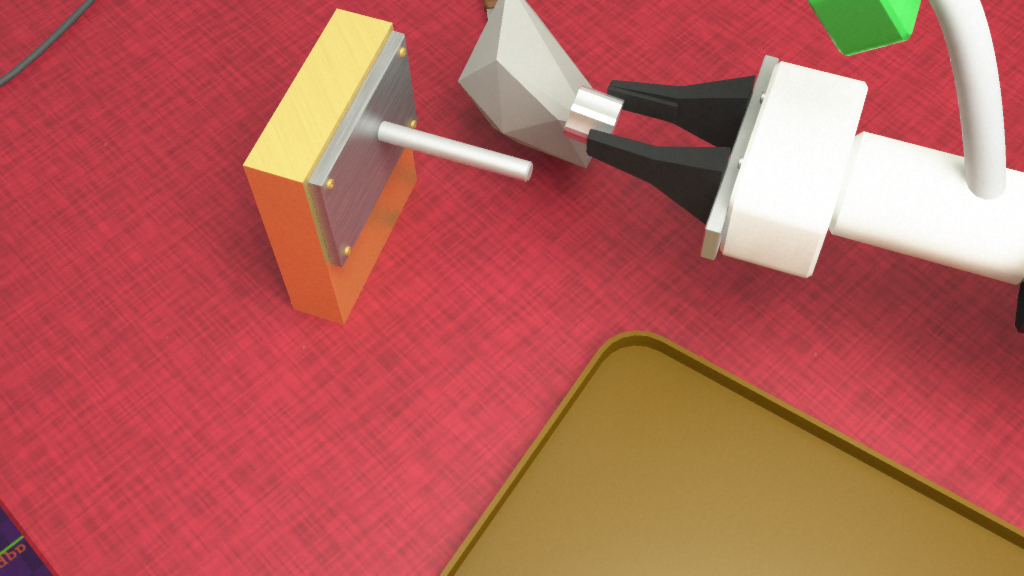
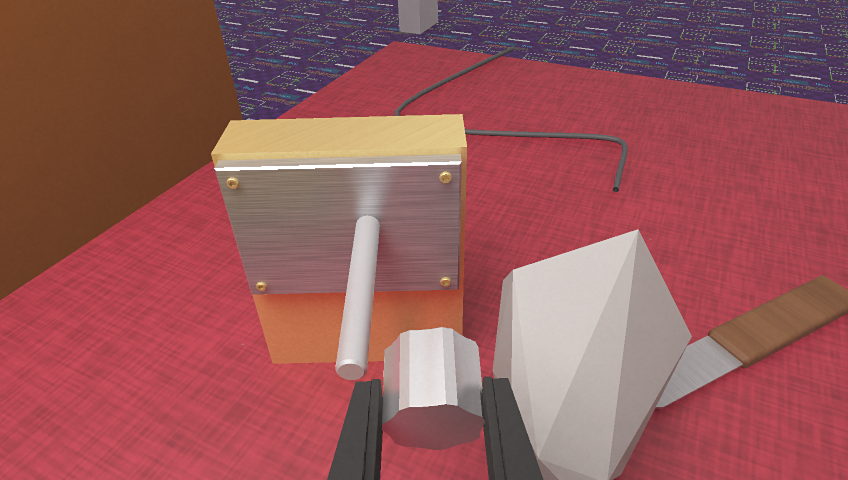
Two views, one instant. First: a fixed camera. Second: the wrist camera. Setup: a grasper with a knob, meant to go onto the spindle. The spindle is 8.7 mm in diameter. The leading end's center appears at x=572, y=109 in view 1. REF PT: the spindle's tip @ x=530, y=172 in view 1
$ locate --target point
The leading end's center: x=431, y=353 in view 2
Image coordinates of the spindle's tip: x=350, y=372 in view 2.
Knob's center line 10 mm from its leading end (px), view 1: x=595, y=118
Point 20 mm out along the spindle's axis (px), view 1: x=575, y=184
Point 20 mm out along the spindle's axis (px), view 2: x=343, y=437
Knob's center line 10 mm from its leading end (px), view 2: x=432, y=391
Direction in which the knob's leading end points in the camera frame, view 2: [-0.02, -0.73, 0.68]
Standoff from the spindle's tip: 11 mm
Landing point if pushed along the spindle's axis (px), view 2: x=430, y=320
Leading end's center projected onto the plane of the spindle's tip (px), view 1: x=547, y=103
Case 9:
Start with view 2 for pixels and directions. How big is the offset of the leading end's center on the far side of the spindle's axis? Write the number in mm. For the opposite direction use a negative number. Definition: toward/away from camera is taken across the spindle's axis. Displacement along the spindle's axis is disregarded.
-21
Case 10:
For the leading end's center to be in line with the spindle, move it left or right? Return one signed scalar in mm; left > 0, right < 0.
20
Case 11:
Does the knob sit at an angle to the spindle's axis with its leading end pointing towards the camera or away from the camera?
Towards
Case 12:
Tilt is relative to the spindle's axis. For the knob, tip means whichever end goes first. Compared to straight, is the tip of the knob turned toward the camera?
Yes
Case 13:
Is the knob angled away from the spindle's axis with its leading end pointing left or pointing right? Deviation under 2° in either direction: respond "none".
none
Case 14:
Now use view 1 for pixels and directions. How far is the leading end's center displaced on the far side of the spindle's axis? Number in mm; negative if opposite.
-2
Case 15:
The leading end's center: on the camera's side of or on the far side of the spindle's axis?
Camera's side
